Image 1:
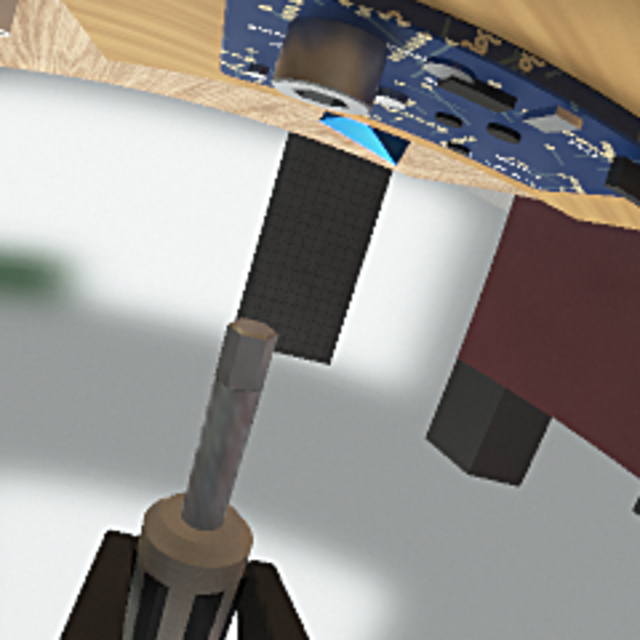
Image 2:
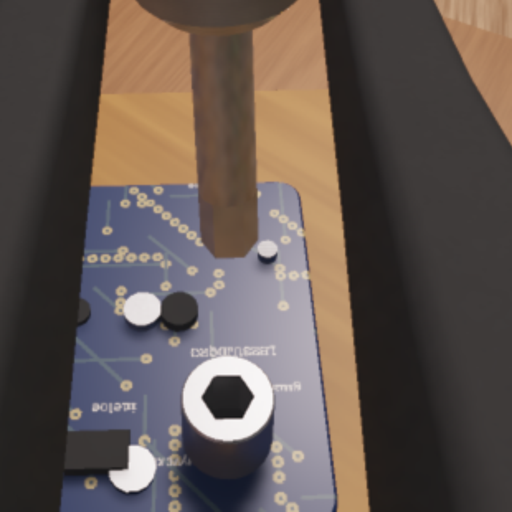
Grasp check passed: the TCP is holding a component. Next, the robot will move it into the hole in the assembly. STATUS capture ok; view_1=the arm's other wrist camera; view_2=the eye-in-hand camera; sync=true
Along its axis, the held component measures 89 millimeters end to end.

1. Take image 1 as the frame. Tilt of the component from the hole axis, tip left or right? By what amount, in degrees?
left, 1°
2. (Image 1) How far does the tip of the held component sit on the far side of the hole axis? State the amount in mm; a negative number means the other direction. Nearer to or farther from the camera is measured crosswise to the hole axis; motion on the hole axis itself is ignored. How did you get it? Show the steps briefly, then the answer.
Image 1: tip at [254, 326], hole at [320, 98]
Image 2: tip at [229, 242], hole at [227, 396]
Let g be the gap along the axis, d the offset away from image 1's camera, and s the offset to the right in image 1
s ≈ 0.0 mm
In image 1 it looks 38.0 mm out along the axis: 0.98 g + 0.21 d = 38.0
In image 2 it looks 20.3 mm out along the axis: 0.53 g + 0.84 d - 0.14 s = 20.3
Solving: g = 38.8 mm, d = -0.3 mm
Answer: -0.3
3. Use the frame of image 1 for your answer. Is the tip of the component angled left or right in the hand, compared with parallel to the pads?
left
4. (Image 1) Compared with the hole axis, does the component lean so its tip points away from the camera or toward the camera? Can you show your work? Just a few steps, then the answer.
Tip at [254, 326]
50 mm back along its center line: [191, 556]
If it were straight, that would be at [180, 580]
The difference has a component of 22.6 px away from the camera
At about 2.67 px/mm, that's 22.6 / 2.67 = 8.5 mm
Its back end leans asin(8.5 / 50) = 10° that way, so its tip points toward the camera
Answer: toward
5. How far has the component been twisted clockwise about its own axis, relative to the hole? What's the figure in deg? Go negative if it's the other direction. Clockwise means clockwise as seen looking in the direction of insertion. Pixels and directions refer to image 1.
2
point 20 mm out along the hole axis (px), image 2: [228, 322]
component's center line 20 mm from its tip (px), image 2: [224, 128]
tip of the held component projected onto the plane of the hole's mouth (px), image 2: [227, 397]
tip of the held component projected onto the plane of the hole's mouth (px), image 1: [320, 98]
